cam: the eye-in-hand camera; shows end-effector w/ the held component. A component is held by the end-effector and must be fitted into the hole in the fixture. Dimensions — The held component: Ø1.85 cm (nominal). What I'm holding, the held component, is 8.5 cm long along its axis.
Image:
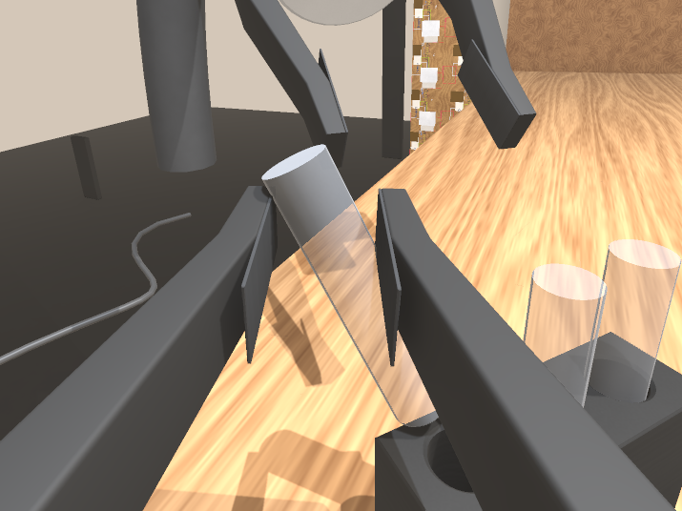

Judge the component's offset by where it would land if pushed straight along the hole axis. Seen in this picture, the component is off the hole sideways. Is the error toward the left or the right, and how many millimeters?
Toward the left, 12.8 mm

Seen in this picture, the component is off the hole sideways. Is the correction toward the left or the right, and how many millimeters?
Toward the right, 12.8 mm

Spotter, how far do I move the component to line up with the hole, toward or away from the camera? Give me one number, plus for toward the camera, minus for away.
+11.3 mm

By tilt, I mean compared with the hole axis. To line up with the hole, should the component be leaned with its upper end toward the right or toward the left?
Its upper end should be leaned toward the right.

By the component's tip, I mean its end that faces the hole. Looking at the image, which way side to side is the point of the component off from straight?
Right
